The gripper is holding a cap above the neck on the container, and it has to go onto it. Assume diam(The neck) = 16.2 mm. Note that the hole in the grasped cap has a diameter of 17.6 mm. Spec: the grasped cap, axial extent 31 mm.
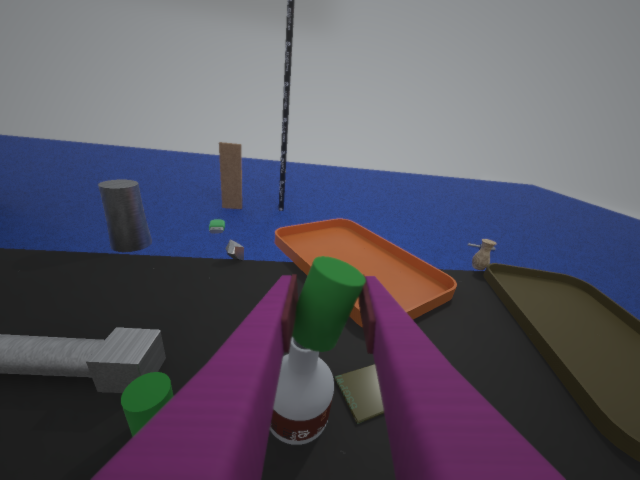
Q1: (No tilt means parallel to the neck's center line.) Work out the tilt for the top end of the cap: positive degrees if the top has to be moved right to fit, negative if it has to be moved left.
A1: -13°

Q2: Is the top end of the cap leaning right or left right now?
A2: Right

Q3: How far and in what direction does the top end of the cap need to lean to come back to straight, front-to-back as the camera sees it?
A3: 7° toward the camera

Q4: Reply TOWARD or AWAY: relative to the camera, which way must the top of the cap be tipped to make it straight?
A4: TOWARD

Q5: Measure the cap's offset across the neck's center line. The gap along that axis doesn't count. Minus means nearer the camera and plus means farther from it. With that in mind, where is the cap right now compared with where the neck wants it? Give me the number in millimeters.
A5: -19.4 mm

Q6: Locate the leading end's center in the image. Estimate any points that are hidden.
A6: (312, 332)

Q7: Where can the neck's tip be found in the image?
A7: (305, 339)

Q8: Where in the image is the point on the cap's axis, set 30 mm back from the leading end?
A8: (338, 272)

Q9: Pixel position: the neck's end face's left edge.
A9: (290, 337)

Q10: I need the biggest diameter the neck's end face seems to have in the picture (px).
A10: 31 px

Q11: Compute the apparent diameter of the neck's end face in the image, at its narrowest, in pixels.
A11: 24 px

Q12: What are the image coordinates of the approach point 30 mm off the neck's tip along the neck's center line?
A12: (310, 293)

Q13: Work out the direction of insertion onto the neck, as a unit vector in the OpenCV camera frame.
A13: [-0.11, 0.89, 0.43]

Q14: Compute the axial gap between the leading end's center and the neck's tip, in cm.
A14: 2.44 cm

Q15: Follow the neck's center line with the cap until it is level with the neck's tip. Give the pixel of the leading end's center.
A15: (307, 372)

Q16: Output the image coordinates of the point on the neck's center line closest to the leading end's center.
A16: (309, 302)
